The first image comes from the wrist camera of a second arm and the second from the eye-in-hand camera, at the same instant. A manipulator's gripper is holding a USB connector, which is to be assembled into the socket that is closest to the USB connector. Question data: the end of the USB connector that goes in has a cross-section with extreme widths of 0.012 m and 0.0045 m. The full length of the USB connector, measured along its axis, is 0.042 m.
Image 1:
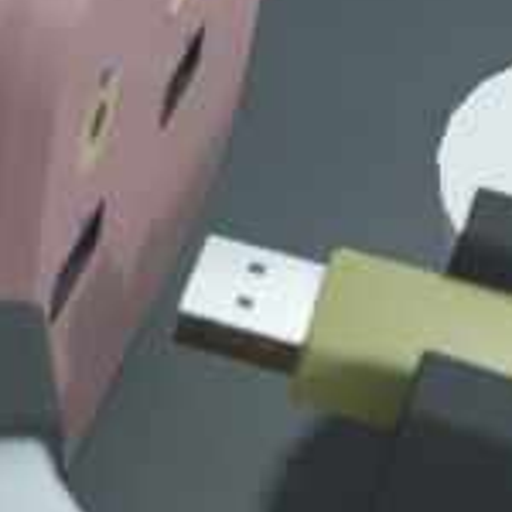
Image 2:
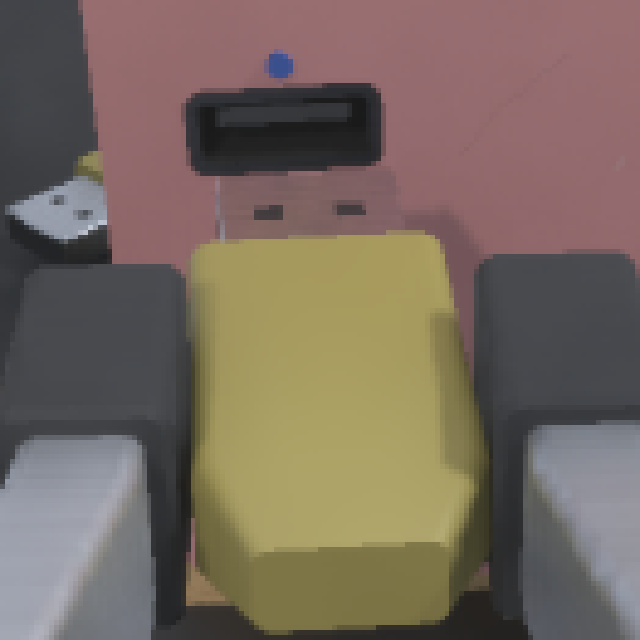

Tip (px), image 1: [189, 286]
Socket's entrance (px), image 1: [77, 260]
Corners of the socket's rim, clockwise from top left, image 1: [101, 205], [96, 240], [52, 317], [57, 281]
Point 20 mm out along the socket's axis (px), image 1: [275, 325]
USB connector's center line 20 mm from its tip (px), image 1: [396, 345]
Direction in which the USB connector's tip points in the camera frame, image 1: [-0.92, -0.28, 0.26]
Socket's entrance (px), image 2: [284, 129]
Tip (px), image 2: [305, 200]
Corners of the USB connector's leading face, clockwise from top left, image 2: [216, 175], [393, 166], [394, 225], [219, 234]
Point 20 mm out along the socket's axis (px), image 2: [282, 266]
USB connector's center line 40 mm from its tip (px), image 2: [348, 562]
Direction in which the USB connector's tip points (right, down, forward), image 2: [-0.05, -0.48, 0.88]
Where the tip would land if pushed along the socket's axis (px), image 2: [305, 129]
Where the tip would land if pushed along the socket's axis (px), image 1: [82, 251]
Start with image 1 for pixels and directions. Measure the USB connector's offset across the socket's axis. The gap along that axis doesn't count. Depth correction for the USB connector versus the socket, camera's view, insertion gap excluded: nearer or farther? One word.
nearer
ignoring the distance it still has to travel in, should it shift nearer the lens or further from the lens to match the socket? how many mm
nearer the lens, 1.2 mm
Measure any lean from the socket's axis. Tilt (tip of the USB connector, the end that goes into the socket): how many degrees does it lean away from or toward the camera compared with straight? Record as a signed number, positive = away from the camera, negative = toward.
-2°
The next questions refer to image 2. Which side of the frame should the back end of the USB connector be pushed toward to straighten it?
Left
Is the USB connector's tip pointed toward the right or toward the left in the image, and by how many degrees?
Toward the left, 3°
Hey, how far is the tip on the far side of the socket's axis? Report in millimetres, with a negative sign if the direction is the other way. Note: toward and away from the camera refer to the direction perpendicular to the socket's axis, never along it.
0.0
